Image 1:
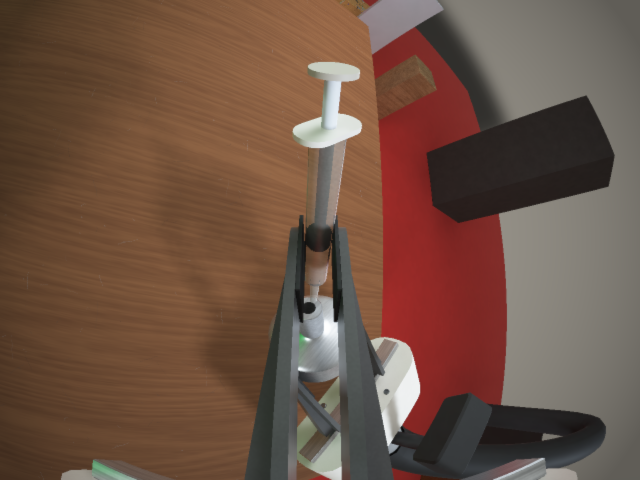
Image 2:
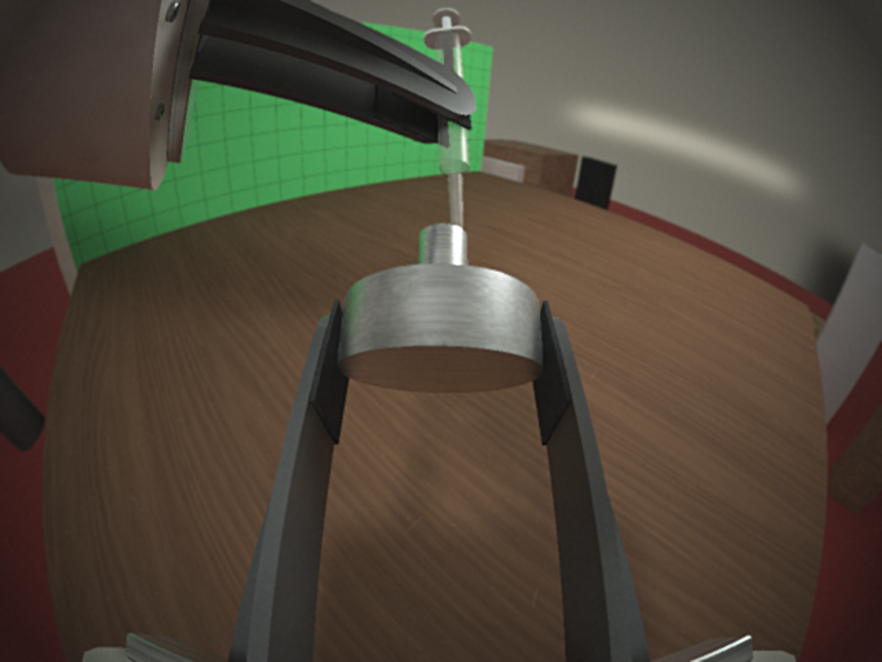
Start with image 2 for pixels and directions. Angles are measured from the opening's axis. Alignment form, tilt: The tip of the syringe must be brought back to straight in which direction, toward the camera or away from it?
The tip must be brought back 11° toward the camera.
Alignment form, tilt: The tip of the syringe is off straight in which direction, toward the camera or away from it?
The tip is off straight by 11° away from the camera.
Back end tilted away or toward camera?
toward
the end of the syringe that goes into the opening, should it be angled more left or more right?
left
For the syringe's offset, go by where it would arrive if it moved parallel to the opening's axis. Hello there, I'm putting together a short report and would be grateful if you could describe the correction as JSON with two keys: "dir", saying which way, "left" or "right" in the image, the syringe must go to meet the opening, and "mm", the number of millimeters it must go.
{"dir": "left", "mm": 4.1}
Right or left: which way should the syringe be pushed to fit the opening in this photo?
It should be pushed to the left.
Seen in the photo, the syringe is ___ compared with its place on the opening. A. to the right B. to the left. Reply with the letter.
A
